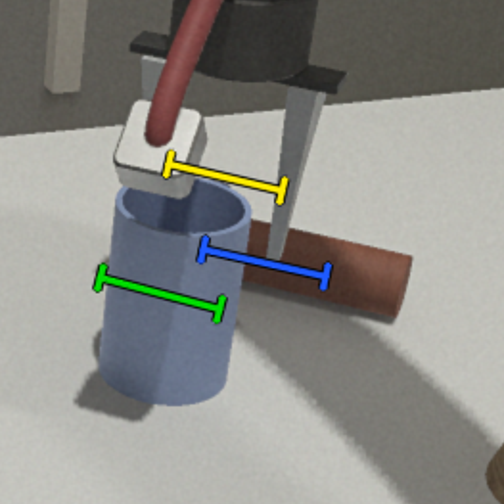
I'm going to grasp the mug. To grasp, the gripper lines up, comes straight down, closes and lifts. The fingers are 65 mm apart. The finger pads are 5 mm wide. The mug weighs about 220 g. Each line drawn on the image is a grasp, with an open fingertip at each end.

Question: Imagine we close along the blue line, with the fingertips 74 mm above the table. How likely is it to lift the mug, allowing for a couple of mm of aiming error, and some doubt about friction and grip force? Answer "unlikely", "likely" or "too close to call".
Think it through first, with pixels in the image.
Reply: Open fingertips: (203, 249) and (325, 276)
Way in: clear.
The fingers overlap it by 28 mm from their tips.
Width at the pads: 7 mm
Once gripped, the pads press on it head-on.
Weight: about 220 g
Center of mass: (175, 294), 32 mm horizontally from the middle of where it's gripped
The pads can hold that.
Answer: likely
